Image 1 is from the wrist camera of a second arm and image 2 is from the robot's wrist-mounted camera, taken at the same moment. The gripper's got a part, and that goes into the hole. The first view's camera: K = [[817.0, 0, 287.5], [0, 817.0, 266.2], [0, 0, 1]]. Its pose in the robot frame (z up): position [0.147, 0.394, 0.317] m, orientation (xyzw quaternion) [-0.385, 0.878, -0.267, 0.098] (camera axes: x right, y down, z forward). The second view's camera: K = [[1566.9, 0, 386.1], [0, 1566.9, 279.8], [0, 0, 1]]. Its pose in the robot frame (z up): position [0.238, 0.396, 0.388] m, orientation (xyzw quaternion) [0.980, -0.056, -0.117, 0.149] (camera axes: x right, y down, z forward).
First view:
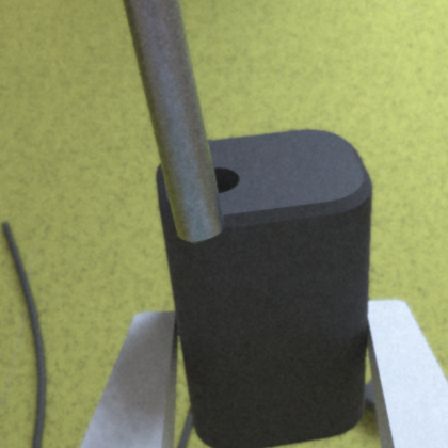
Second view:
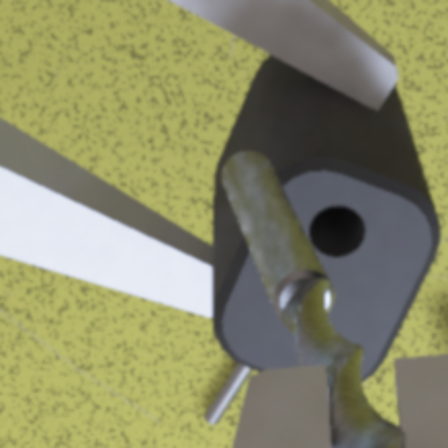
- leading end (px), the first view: (201, 233)
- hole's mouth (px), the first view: (215, 180)
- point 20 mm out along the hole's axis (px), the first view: (197, 12)
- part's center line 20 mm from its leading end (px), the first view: (161, 47)
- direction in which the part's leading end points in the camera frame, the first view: [0.13, 0.84, 0.53]
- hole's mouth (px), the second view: (337, 231)
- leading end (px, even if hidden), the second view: (246, 173)
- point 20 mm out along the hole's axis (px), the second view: (352, 322)
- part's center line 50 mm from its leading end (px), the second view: (359, 420)
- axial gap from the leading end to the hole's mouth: 0 mm
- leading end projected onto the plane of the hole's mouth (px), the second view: (246, 172)
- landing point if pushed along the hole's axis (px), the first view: (202, 236)
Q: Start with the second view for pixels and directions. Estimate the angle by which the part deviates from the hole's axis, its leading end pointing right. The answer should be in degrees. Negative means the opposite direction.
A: -8.3
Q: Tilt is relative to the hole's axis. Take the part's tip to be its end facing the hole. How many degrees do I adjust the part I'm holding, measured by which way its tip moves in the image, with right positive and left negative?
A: 8.3°
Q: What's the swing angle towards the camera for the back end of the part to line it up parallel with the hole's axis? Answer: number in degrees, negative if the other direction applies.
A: -0.7
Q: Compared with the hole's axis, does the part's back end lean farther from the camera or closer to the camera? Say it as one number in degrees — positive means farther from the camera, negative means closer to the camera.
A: -0.7
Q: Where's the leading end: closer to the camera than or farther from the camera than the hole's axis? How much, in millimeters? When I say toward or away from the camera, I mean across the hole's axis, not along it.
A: closer, 7 mm
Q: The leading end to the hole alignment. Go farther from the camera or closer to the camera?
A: farther
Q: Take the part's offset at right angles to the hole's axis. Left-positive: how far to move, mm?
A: -8 mm
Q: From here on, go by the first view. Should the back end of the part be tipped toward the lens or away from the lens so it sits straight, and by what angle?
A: Toward the lens, 6.8°
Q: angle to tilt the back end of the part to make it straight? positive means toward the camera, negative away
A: +6.8°
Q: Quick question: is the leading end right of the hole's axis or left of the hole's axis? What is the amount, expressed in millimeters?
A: left, 2 mm
